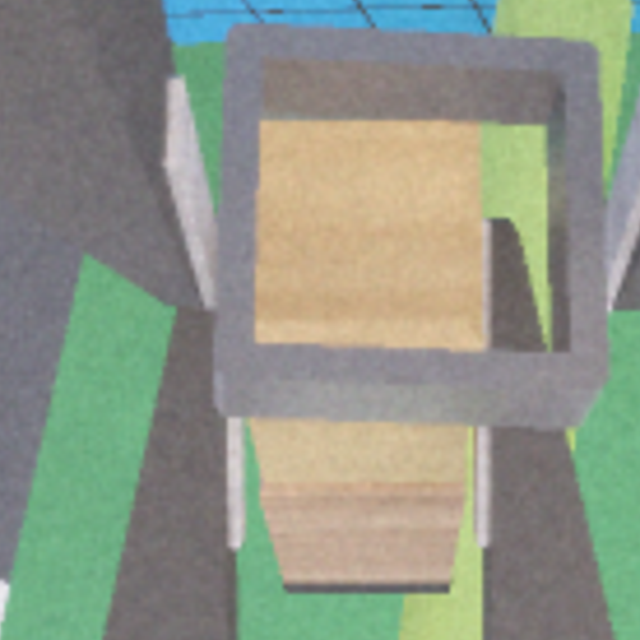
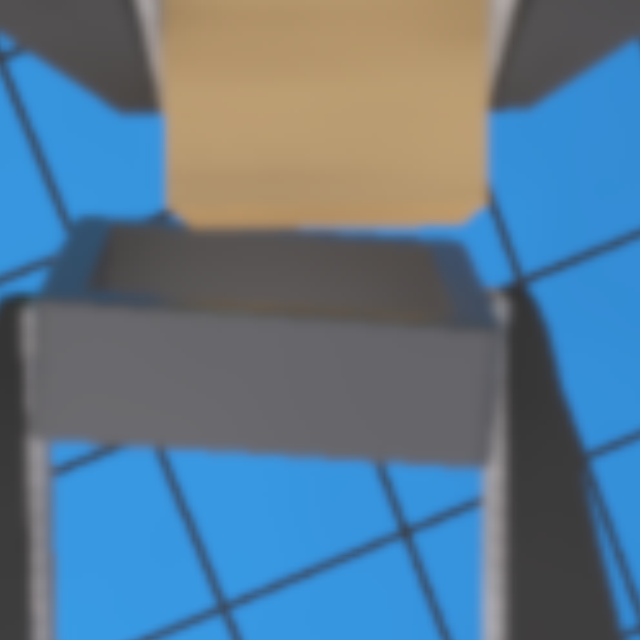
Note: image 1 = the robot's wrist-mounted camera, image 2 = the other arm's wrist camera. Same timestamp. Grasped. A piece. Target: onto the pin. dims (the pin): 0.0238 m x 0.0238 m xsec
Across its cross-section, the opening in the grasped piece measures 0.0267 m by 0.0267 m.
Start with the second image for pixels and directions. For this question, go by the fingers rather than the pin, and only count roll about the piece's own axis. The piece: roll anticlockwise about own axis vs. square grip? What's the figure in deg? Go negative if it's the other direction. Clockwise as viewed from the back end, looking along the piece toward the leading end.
0
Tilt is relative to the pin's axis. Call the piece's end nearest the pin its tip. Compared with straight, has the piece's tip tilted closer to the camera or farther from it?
Closer to the camera.
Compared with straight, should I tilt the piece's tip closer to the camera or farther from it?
Farther from the camera.
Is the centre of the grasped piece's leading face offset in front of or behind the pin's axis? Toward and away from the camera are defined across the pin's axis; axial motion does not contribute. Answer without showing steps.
in front
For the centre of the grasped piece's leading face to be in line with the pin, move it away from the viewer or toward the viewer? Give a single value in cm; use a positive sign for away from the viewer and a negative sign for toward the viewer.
0.44
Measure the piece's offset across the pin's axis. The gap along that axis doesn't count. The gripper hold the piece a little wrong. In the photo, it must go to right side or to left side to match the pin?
Right side
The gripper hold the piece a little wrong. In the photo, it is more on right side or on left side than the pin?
Left side
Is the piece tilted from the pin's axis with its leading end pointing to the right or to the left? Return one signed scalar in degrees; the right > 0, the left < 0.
5
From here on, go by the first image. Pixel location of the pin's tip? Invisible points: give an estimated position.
(355, 219)
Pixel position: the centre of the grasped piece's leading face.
(403, 251)
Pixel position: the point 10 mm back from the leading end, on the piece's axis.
(413, 204)
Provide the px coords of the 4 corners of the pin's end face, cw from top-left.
(250, 120), (460, 120), (463, 321), (247, 321)
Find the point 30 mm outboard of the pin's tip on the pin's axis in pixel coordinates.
(350, 82)
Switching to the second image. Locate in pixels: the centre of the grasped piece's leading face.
(270, 265)
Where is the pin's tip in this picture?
(325, 212)
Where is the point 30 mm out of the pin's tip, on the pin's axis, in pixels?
(328, 574)
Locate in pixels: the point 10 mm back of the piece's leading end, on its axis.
(261, 388)
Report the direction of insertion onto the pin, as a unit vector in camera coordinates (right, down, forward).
[-0.01, -0.99, -0.15]
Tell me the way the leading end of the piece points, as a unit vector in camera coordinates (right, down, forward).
[0.07, -0.98, -0.21]
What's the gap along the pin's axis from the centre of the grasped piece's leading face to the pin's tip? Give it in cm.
0.36 cm
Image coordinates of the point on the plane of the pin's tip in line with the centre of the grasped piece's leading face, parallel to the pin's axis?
(269, 219)
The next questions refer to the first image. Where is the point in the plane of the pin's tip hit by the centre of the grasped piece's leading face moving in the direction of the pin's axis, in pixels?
(402, 264)
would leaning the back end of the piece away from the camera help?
no
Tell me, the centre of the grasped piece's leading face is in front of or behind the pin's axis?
in front
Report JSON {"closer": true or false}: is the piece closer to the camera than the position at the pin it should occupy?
{"closer": true}
